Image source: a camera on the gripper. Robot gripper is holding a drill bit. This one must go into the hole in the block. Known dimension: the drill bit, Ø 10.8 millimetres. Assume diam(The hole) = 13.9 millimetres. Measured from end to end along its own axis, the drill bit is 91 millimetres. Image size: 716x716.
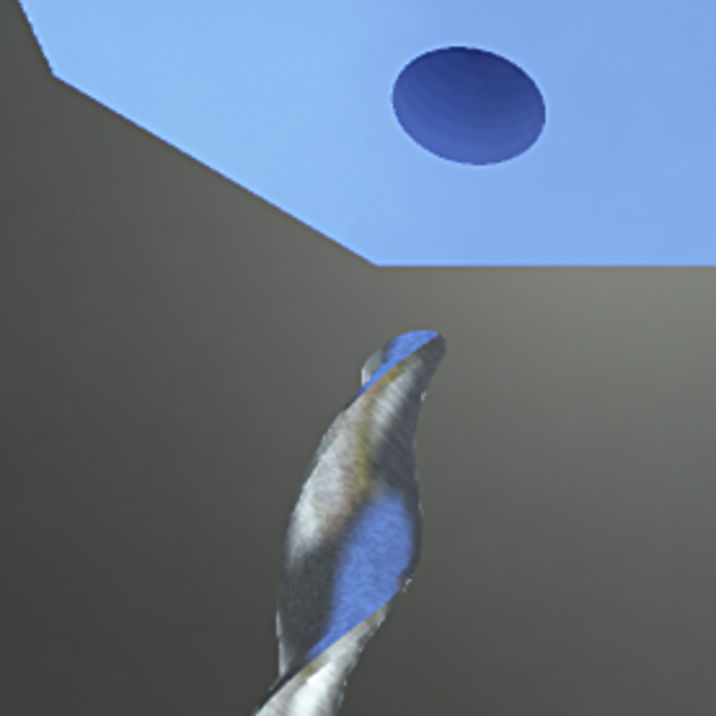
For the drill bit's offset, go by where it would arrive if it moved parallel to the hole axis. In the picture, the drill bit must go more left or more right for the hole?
More left
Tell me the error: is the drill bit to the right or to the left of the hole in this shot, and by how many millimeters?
To the right, 0.7 millimeters
